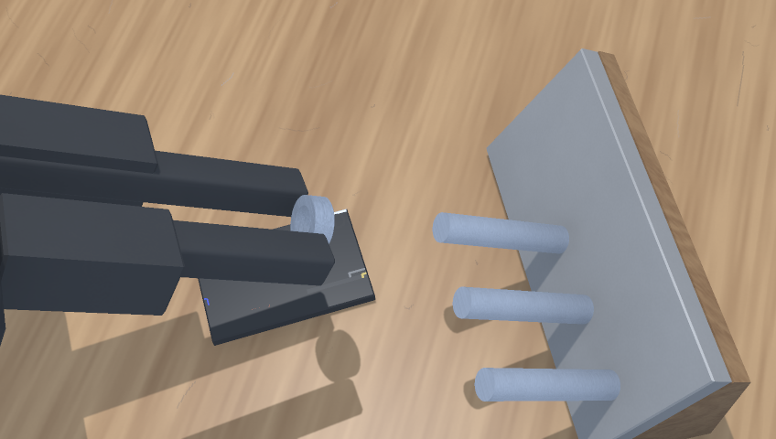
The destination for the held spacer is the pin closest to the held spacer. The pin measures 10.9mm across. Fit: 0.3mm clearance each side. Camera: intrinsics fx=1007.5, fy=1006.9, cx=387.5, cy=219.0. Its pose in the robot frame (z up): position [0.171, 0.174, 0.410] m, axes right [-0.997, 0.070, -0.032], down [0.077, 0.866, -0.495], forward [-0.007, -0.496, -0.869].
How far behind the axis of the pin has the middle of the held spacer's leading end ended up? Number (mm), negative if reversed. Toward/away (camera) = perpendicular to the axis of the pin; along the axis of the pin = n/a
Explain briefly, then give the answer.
Leading end at [321, 224], pin at [441, 227]
Gap along the axis ≈ 45.0 mm
Pushed straight on, it lands at [432, 234]
Its miss has a component of 8.0 px away from the viewer
Scale that way ≈ 1.56 px/mm
Offset = 8.0 / 1.56 = 5.1 mm
So: 5.1
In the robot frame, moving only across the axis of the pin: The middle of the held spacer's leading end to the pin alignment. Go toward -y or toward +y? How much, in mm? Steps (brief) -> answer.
Move toward the bottom of the picture ≈ -2.9 mm, along [0.18, 0.86, -0.48]
Move away from the viewer ≈ -5.1 mm, along [0.51, -0.50, -0.70]
y: -2.9 × 0.86 + -5.1 × -0.5 = 0.1 mm
So: +y, 0.1 mm
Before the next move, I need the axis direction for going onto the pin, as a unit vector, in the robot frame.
[-0.84, -0.12, -0.52]
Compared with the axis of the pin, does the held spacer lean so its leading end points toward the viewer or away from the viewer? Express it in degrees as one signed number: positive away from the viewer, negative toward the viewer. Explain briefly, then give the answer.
Leading end at [321, 224]
10 mm back along its center line: [295, 221]
If it were straight, that would be at [295, 221]
The difference has a component of 0.1 px away from the viewer
At about 1.32 px/mm, that's 0.1 / 1.32 = 0.1 mm
Its tail end leans asin(0.1 / 10) = 1° that way, so its leading end points toward the viewer
So: -1
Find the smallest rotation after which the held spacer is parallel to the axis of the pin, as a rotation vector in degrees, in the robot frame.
[0, -1, 0]
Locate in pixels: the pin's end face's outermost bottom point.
[439, 242]
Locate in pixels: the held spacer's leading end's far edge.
[309, 222]
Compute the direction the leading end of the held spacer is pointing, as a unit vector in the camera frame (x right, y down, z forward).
[0.86, 0.08, 0.51]
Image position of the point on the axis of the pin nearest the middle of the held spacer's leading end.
[329, 216]
